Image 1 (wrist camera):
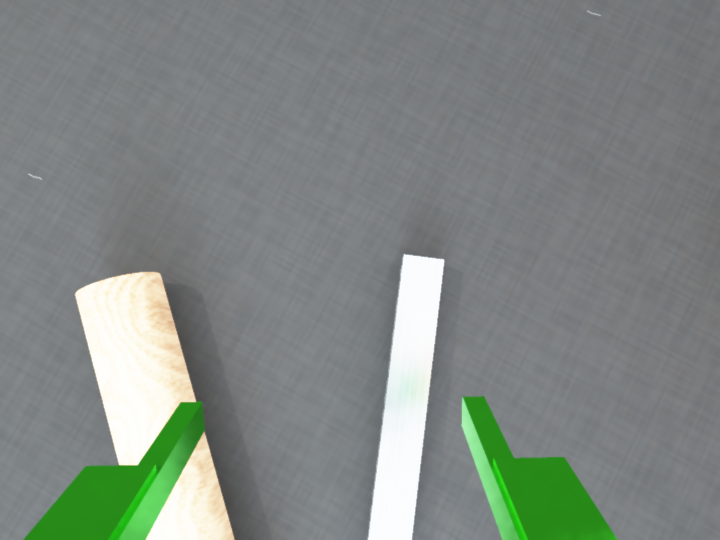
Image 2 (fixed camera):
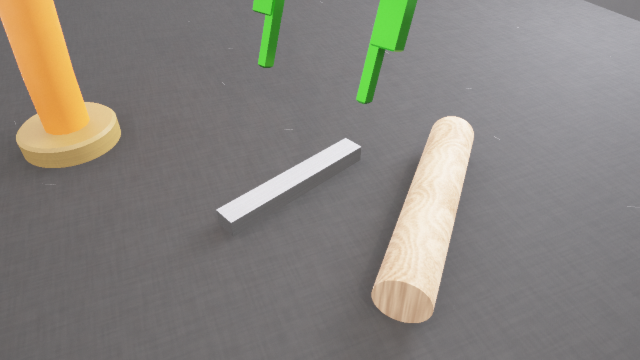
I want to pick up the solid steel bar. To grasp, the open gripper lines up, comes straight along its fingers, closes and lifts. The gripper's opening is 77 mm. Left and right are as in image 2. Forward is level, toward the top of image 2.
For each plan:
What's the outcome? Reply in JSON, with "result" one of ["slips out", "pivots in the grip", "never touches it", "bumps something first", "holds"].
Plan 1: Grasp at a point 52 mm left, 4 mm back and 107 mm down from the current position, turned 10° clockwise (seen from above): {"result": "holds"}
